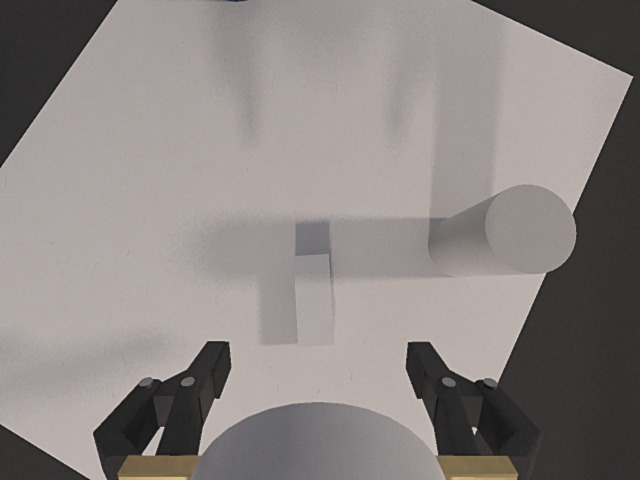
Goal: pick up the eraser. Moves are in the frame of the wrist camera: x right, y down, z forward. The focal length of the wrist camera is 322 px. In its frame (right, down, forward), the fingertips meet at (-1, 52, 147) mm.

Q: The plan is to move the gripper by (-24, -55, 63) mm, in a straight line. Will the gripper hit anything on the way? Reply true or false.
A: false

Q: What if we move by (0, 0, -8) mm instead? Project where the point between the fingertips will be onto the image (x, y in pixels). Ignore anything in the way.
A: (318, 361)

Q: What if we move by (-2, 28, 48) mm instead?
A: (315, 373)

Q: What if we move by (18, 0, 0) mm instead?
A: (357, 355)

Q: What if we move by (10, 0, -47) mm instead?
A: (348, 408)
